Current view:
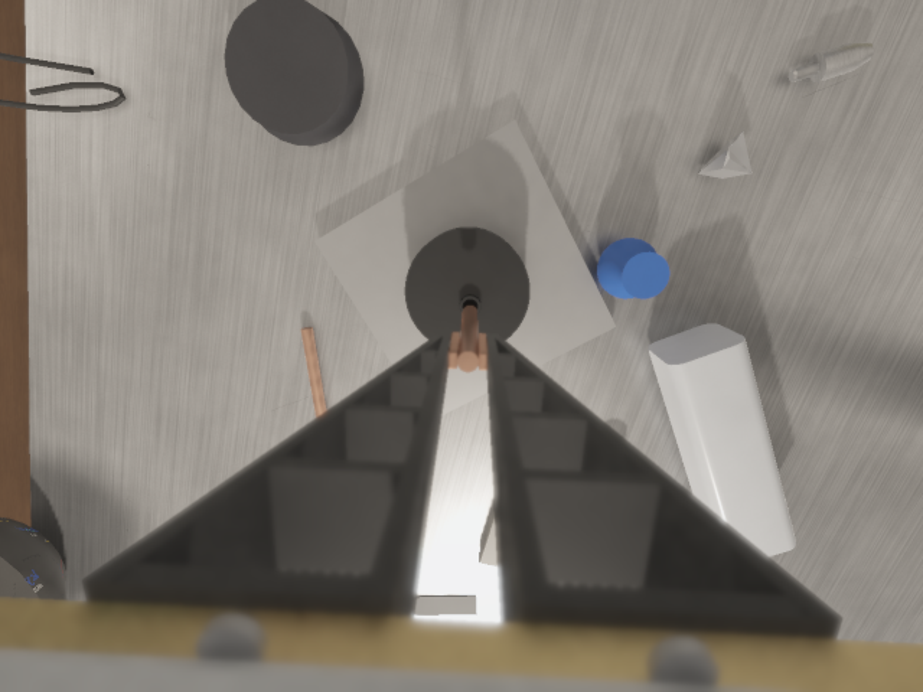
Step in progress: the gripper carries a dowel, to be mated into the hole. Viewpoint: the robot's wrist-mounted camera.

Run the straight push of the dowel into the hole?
Yes. It's lined up and straight, so guide it straight in.

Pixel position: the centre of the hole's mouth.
(470, 306)

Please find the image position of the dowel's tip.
(470, 312)

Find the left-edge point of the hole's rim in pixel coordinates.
(462, 306)

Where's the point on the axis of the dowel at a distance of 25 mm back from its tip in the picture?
(469, 327)

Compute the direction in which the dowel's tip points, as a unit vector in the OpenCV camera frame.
[0.03, -0.28, 0.96]

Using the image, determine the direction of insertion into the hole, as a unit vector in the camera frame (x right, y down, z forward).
[0.03, -0.28, 0.96]

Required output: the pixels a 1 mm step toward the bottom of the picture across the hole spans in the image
2.2

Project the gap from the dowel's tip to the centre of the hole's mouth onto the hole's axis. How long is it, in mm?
Unclear from nearly end-on: about 0 to 17 mm. A side view would settle it.

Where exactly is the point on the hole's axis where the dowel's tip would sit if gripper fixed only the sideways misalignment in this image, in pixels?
(470, 313)

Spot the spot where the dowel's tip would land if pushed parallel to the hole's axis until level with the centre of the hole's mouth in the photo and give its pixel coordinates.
(470, 306)

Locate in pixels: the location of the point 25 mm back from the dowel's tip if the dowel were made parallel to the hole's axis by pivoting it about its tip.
(469, 327)
